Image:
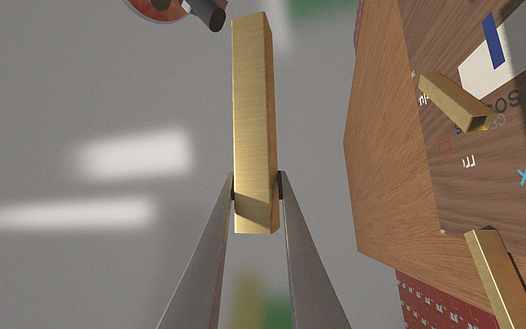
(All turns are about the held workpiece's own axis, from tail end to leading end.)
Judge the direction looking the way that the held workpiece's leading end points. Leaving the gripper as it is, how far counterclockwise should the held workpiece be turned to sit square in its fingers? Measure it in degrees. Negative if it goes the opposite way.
-14
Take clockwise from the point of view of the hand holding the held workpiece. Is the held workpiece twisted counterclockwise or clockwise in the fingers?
Counterclockwise
